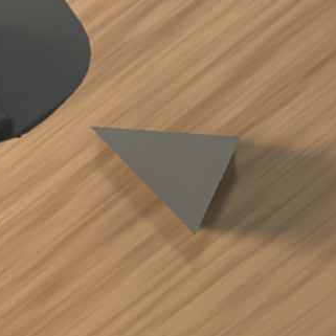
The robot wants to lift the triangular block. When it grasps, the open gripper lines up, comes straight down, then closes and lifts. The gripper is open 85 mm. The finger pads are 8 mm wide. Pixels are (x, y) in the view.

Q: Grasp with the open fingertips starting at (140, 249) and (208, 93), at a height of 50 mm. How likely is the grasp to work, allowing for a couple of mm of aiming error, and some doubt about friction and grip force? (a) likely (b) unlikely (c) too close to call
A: b
